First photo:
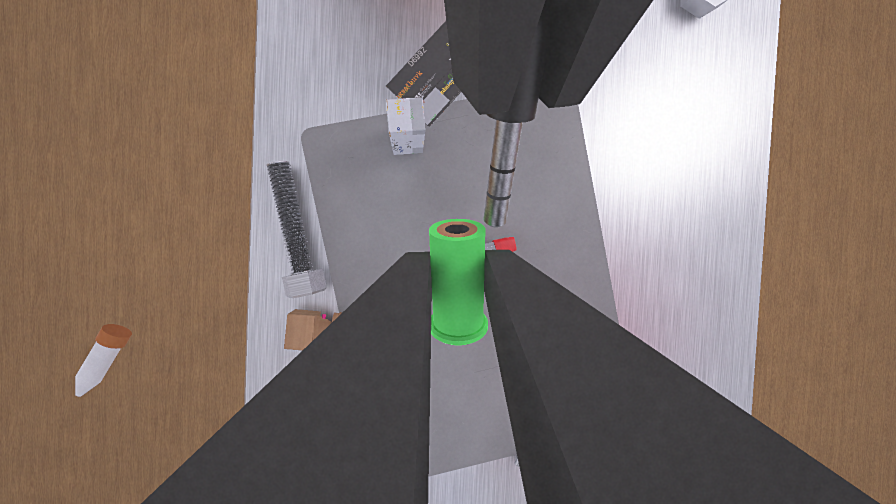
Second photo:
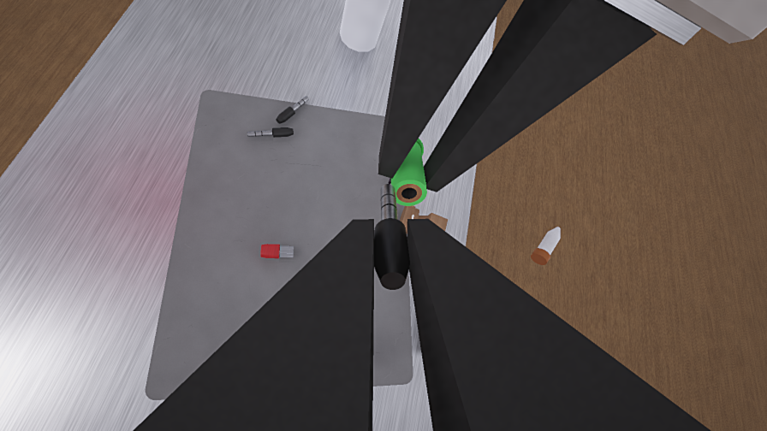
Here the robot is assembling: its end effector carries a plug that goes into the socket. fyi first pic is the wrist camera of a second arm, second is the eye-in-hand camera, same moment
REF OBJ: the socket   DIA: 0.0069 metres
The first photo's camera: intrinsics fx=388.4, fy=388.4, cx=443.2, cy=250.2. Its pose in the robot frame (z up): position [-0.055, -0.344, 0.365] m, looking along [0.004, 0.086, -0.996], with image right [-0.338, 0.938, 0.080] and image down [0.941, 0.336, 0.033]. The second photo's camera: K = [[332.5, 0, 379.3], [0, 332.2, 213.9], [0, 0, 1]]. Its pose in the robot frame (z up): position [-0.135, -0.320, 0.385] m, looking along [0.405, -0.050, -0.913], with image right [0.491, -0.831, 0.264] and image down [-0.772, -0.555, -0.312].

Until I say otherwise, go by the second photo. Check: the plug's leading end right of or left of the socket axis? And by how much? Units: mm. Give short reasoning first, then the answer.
Tip at (387, 189), socket at (409, 193)
Gap along the axis ≈ 1.5 mm
Pushed straight in, it lands at (387, 187)
Its miss has a component of 21.3 px left
Scale that way ≈ 2.28 px/mm
Offset = 21.3 / 2.28 = 9.3 mm
Answer: left, 9.3 mm
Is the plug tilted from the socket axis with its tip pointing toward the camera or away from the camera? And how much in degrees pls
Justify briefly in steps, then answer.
If it were straight, the plug would be seen about 42° from end-on
It's seen about 30° from end-on
Its back end leans 42 - 30 = 12° toward the camera, so its tip points away from the camera
Answer: away, 12°
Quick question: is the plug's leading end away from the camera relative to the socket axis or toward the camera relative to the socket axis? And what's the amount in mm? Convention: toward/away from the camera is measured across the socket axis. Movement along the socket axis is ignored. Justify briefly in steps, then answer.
The second photo: tip at (387, 189), socket at (409, 193)
The first photo: tip at (494, 222), socket at (457, 229)
Let g be the gap along the axis, d the offset away from the second photo's camera, and s the offset to the right in the second photo
s ≈ -9.3 mm
In the second photo it looks -2.7 mm out along the axis: 0.68 g + 0.73 d + 0.03 s = -2.7
In the first photo it looks 1.5 mm out along the axis: 0.92 g + 0.34 d - 0.19 s = 1.5
Solving: g = 1.4 mm, d = -4.6 mm
Answer: toward, 4.6 mm
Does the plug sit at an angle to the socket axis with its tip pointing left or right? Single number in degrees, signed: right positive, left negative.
-2
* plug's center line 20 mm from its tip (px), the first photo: (504, 155)
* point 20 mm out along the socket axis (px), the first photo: (456, 157)
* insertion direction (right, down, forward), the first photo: [0.03, 0.90, 0.44]
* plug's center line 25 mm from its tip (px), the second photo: (389, 223)
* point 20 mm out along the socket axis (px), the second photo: (412, 227)
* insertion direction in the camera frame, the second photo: [0.00, -0.72, 0.69]
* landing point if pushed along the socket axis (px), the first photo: (494, 227)
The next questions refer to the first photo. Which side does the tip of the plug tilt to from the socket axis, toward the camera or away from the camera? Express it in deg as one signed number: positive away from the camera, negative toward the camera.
11
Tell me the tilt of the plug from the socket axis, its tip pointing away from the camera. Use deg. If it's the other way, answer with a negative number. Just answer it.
11
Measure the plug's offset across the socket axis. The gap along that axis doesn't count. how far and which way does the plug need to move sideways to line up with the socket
10.4 mm left
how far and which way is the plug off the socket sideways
10.4 mm right
